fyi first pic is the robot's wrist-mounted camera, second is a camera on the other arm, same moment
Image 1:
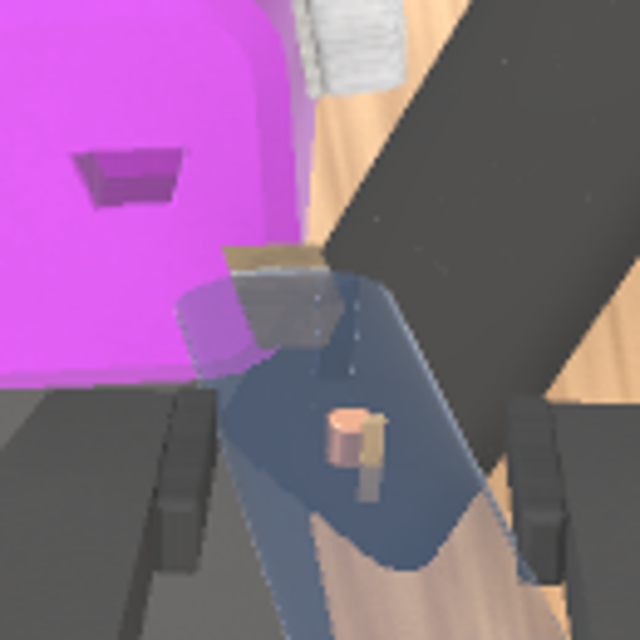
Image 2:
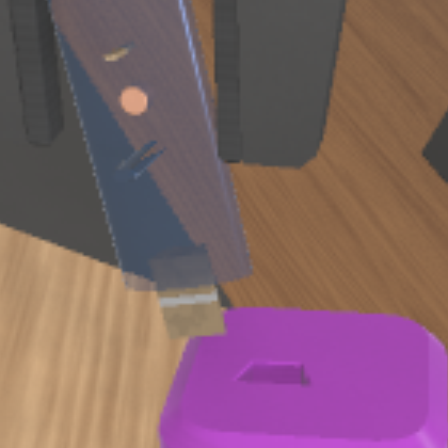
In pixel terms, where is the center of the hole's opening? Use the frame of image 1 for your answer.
(131, 179)
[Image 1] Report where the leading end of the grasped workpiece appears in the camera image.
(267, 264)
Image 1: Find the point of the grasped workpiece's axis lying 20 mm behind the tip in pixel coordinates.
(334, 421)
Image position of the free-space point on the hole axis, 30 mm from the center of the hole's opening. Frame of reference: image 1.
(78, 382)
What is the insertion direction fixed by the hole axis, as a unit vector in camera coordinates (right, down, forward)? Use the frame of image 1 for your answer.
[0.00, -0.35, 0.94]
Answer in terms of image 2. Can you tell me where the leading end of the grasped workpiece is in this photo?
(201, 330)
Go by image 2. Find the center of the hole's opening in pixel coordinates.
(274, 371)
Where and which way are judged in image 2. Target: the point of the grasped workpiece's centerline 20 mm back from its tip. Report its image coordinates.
(152, 136)
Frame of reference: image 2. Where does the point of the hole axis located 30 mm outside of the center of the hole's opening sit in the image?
(274, 63)
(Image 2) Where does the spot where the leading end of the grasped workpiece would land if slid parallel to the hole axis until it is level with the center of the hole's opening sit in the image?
(201, 336)
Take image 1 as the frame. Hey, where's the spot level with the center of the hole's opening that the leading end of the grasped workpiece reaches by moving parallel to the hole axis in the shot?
(268, 260)
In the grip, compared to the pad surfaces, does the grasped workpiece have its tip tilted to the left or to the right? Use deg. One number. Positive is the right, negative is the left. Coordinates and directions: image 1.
-13
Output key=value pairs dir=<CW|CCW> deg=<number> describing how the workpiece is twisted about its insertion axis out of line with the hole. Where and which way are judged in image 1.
dir=CW deg=7
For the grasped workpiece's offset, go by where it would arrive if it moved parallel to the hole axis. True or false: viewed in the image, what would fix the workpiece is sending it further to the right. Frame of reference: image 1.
False
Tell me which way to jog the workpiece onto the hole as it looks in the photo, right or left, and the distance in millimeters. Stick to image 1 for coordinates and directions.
Left, 9 millimeters
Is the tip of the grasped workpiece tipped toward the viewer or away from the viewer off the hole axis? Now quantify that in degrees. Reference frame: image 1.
2° toward
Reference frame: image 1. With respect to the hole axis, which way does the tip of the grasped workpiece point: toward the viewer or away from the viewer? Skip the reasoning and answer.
Toward
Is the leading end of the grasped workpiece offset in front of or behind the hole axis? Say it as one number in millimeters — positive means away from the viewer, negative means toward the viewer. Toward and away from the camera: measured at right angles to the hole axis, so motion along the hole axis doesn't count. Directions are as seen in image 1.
4
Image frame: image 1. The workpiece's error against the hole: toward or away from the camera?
Away
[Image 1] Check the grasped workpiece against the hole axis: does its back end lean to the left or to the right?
Right
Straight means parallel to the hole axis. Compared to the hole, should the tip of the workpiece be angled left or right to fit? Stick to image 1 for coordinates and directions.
Right.
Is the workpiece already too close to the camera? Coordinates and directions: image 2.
No
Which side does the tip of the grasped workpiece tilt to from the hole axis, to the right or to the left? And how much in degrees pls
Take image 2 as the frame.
12° right
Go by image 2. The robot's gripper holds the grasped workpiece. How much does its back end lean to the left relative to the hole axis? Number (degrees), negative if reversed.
12
